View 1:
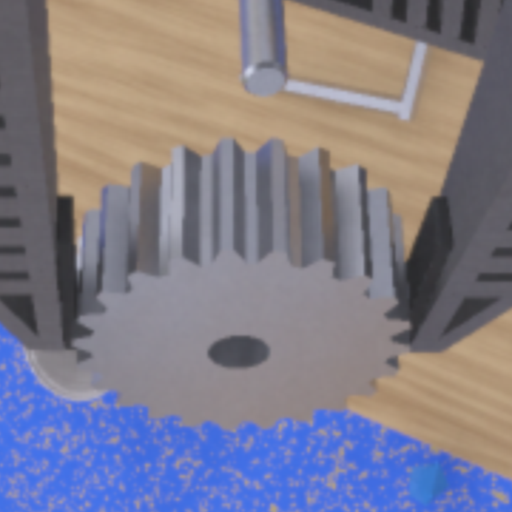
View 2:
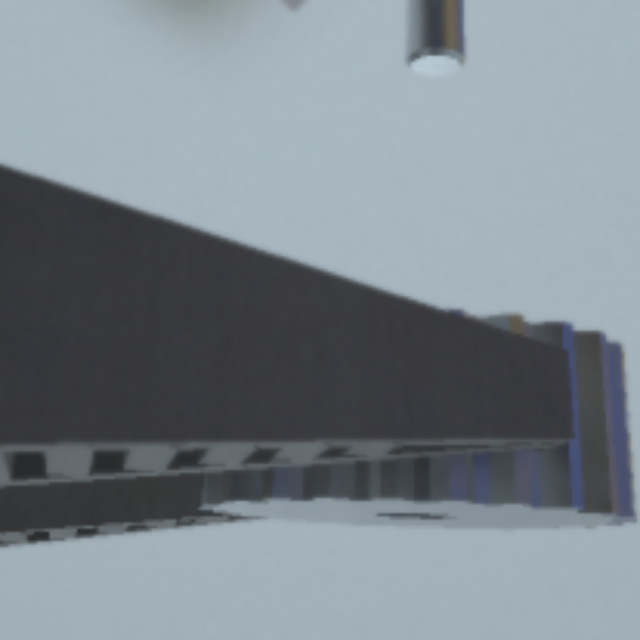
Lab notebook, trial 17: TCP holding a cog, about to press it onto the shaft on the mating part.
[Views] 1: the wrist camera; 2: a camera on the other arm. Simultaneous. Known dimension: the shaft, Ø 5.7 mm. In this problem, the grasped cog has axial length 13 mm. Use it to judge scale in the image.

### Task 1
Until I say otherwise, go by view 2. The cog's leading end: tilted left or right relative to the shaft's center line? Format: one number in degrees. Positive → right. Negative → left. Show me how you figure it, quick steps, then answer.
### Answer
Leading end at (414, 351)
10 mm back along its center line: (414, 473)
If it were straight, that would be at (415, 472)
The difference has a component of 1.2 px left
At about 11.94 px/mm, that's 1.2 / 11.94 = 0.1 mm
Its tail end leans asin(0.1 / 10) = 1° that way, so its leading end points right
=> 1
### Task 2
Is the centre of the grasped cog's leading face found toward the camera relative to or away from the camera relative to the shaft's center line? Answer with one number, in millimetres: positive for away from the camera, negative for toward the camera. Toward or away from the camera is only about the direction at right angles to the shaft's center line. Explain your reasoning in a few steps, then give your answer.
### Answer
View 2: leading end at (414, 351), shaft at (435, 65)
View 1: leading end at (238, 250), shaft at (265, 82)
Let g be the gap along the axis, d the offset away from view 2's camera, and s the offset to the right in view 2
s ≈ -2.4 mm
In view 2 it looks 25.0 mm out along the axis: 0.91 g + 0.42 d = 25.0
In view 1 it looks -4.1 mm across the axis (right is positive): -0.99 d + 0.11 s = -4.1
Solving: g = 25.7 mm, d = 3.9 mm
=> 3.9
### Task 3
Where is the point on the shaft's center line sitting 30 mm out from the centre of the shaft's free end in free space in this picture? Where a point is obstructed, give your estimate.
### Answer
(443, 393)
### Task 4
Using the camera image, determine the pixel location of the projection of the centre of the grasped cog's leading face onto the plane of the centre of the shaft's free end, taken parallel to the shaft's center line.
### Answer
(410, 82)
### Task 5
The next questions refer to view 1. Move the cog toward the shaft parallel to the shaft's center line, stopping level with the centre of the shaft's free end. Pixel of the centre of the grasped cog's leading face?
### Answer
(230, 74)
